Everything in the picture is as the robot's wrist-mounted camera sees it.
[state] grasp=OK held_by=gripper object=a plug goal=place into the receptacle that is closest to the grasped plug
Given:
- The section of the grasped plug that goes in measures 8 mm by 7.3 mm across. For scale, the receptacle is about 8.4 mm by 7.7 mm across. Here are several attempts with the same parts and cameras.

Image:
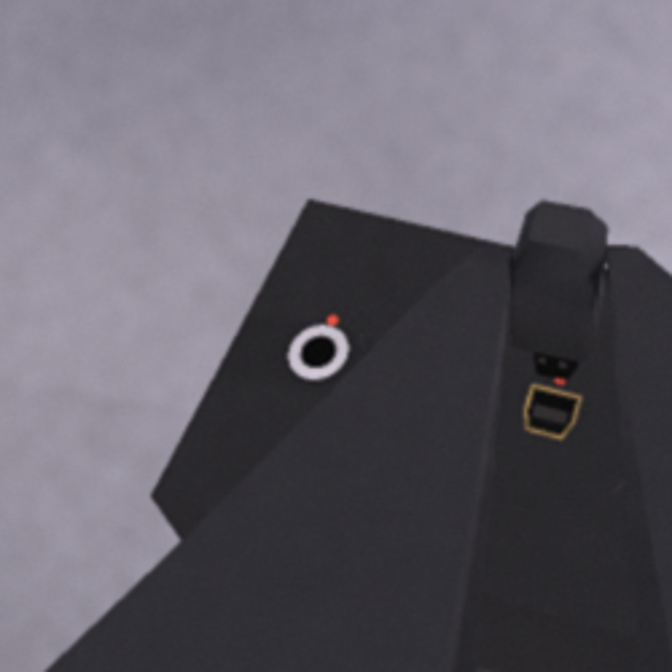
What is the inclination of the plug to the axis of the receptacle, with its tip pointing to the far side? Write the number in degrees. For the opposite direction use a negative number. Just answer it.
-1
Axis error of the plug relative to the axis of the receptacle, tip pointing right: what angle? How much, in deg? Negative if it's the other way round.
-1

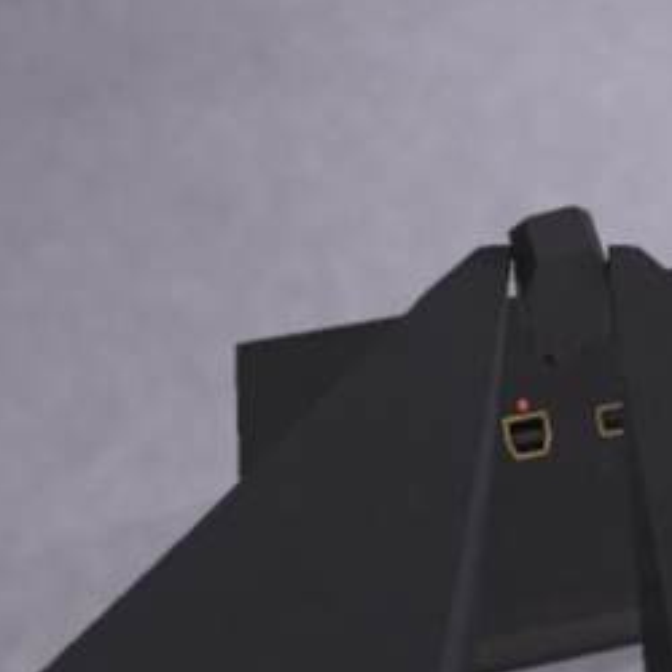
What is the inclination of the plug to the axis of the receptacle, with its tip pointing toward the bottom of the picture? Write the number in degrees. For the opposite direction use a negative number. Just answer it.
5
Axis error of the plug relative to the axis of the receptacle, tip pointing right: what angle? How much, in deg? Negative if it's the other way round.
3

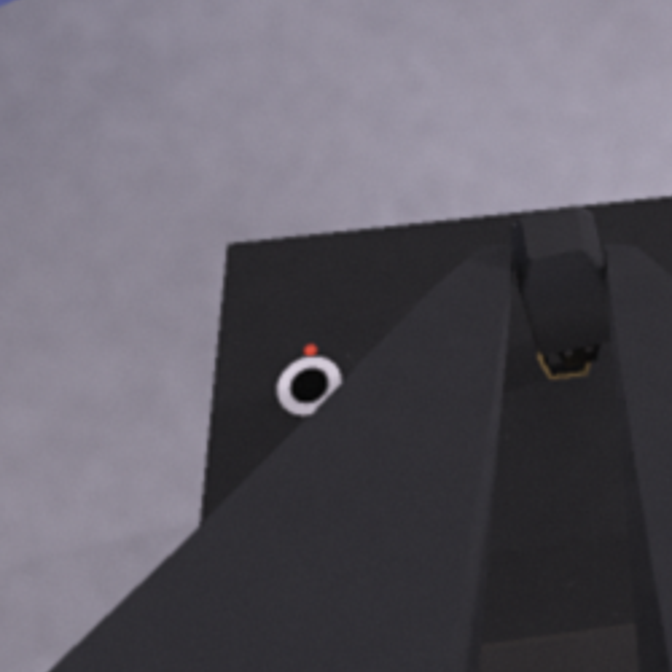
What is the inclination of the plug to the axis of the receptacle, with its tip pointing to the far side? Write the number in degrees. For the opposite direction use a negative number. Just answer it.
5
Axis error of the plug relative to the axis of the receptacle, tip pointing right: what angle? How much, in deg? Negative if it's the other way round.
6

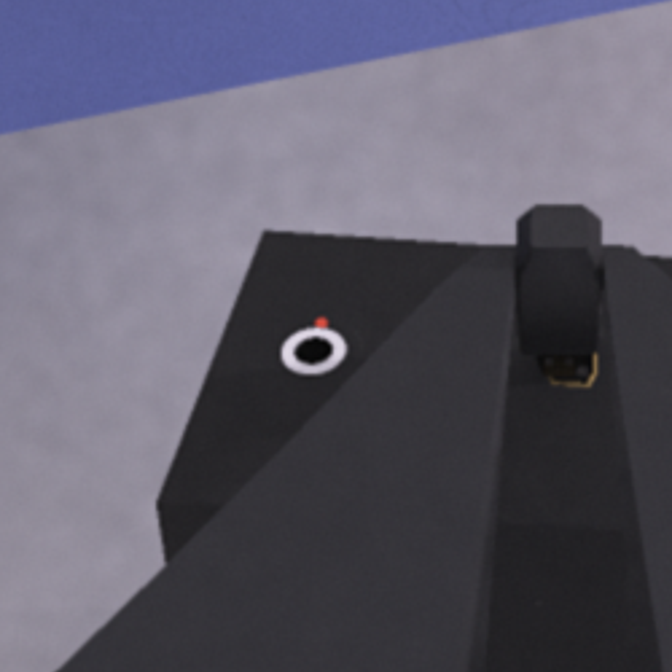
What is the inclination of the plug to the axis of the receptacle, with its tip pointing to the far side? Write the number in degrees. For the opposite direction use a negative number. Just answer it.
17
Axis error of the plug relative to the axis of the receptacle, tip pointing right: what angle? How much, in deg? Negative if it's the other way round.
3

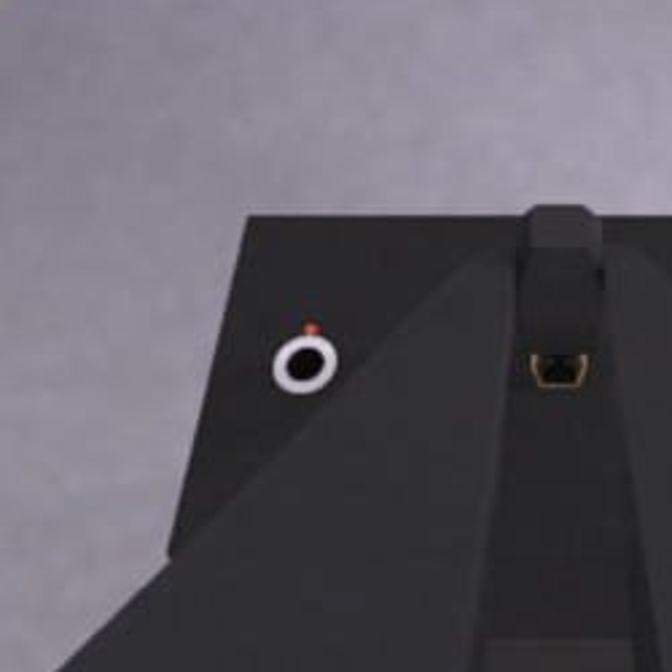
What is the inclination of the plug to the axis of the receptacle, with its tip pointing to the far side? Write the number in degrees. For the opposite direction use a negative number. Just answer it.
0
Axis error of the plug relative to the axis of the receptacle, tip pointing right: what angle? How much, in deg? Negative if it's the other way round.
0

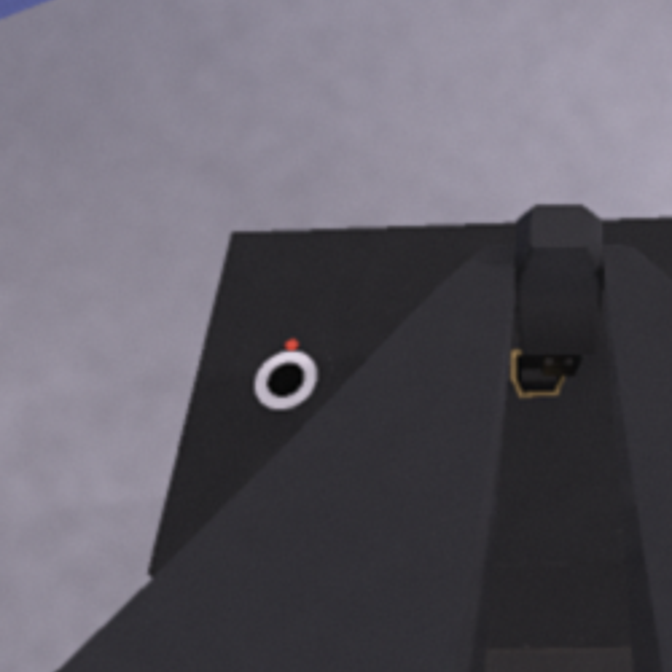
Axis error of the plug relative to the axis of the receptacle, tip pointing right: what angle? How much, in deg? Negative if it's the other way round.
-3

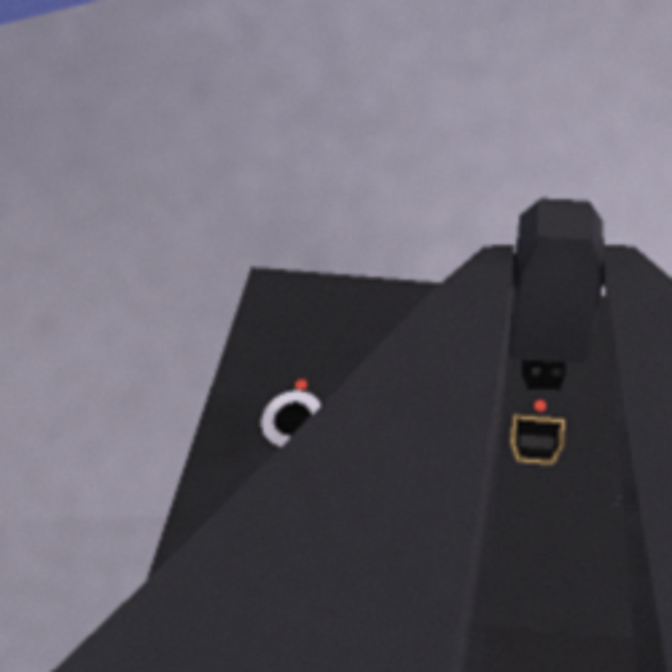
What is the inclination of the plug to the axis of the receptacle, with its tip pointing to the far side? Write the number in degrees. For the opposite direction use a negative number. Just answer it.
-3
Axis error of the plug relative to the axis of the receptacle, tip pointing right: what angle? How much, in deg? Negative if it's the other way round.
-3

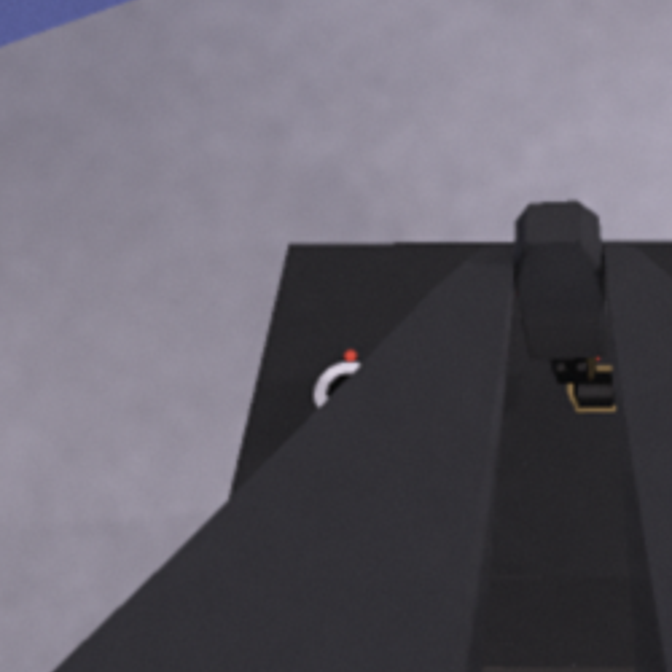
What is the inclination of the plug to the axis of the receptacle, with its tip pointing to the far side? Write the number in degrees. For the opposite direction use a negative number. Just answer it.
-2
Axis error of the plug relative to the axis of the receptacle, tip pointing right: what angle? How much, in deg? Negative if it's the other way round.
2
